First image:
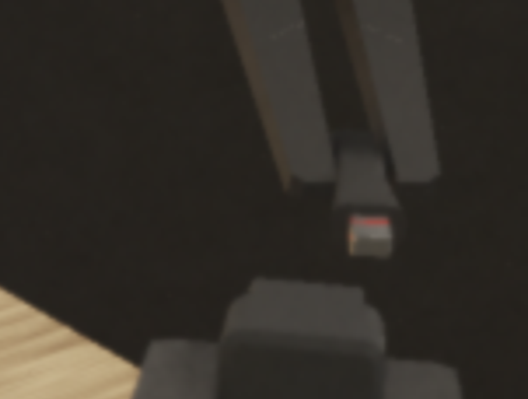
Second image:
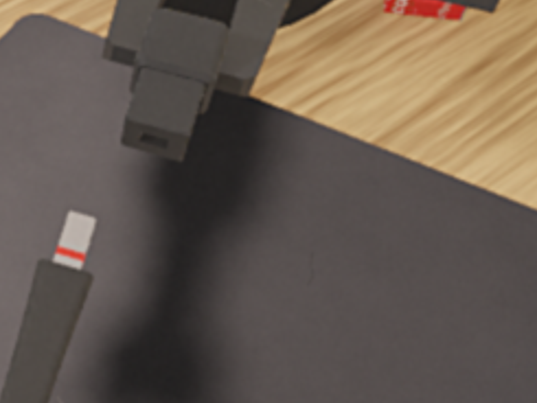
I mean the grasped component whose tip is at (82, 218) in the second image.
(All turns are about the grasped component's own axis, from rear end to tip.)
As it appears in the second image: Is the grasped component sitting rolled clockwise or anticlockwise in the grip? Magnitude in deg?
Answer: 0°
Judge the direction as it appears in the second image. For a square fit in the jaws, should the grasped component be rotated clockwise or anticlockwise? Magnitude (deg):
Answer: 0°
